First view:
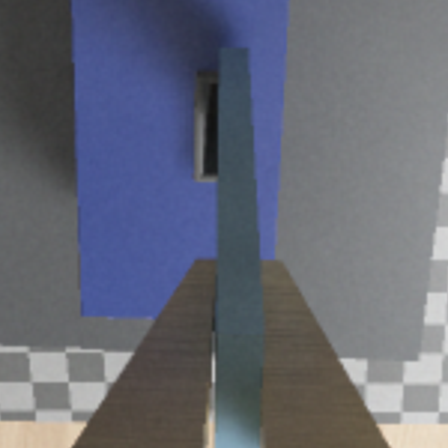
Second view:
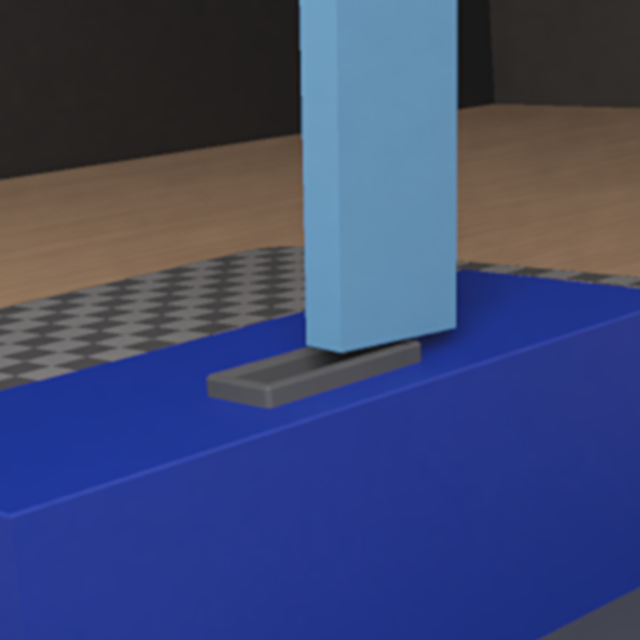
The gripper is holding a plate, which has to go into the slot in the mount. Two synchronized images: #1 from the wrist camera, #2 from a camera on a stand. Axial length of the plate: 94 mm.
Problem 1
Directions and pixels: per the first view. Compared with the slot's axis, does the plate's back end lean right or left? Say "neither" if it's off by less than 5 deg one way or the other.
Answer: neither

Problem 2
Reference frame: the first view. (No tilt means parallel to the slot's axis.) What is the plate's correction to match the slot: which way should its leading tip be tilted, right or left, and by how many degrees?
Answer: Right, 2 degrees

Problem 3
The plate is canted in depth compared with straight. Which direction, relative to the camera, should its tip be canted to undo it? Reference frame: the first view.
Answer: Toward the camera

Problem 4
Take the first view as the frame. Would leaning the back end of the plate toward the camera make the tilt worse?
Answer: Yes

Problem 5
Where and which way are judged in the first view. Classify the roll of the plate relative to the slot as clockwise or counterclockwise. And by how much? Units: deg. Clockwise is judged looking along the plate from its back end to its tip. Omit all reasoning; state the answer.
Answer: 0 deg

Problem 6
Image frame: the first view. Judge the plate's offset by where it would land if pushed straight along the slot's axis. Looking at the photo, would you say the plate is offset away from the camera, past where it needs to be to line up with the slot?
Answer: No

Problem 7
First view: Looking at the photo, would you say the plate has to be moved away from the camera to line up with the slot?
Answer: Yes
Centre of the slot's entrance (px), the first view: (221, 131)
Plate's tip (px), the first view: (233, 93)
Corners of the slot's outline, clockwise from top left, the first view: (204, 84), (240, 85), (237, 176), (202, 174)
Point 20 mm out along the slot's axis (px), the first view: (217, 182)
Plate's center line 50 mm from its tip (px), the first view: (235, 219)
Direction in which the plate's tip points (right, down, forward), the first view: [-0.01, -0.34, 0.94]
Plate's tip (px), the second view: (383, 337)
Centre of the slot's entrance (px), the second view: (315, 357)
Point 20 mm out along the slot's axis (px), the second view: (302, 197)
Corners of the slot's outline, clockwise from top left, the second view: (227, 373), (358, 336), (400, 342), (268, 381)
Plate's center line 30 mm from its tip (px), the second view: (381, 97)
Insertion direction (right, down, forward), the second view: [0.06, 0.97, 0.25]
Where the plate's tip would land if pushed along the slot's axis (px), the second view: (383, 343)
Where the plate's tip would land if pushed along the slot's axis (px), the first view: (233, 91)
